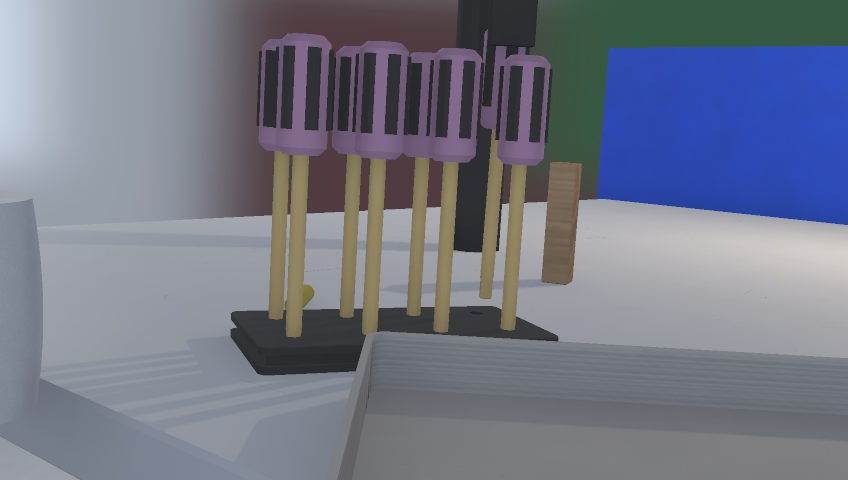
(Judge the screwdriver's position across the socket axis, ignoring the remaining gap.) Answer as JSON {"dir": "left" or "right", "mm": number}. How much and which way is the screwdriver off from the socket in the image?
{"dir": "right", "mm": 3.7}

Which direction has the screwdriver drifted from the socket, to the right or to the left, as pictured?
It has drifted to the right.

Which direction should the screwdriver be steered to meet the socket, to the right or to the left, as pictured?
It should be steered to the left.

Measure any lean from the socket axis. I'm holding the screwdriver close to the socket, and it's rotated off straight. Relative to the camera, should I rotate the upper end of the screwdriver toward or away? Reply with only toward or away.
away

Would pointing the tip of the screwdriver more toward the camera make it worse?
No

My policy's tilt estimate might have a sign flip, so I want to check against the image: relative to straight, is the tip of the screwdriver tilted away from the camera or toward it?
The tip is tilted away from the camera.
